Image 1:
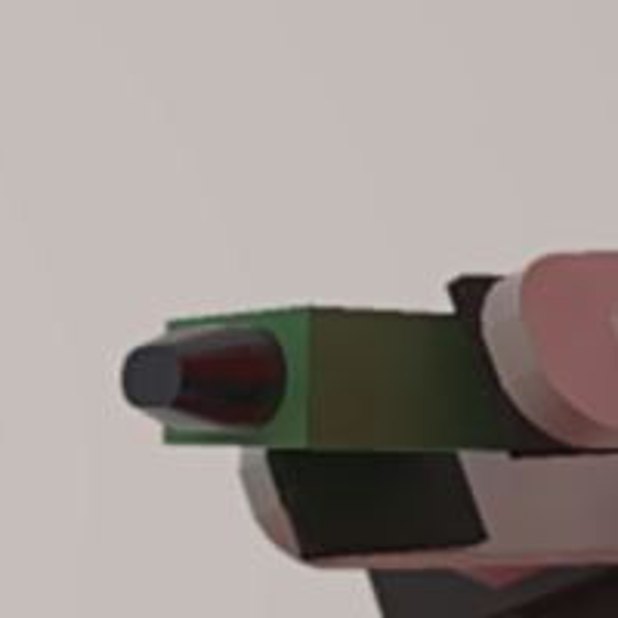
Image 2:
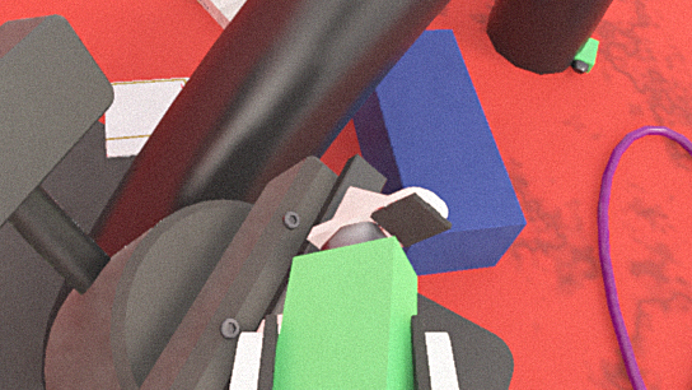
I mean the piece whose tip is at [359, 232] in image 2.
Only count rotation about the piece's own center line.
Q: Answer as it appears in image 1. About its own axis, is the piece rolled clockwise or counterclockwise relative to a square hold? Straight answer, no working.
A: Clockwise
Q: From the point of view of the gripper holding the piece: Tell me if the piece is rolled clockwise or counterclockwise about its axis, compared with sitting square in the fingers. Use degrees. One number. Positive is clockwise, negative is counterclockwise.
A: -23
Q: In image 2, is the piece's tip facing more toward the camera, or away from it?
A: Away
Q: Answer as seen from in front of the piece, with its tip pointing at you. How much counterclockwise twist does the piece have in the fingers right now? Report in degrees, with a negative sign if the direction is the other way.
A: -23
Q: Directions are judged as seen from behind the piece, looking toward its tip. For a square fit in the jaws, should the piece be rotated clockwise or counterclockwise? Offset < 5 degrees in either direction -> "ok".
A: Clockwise
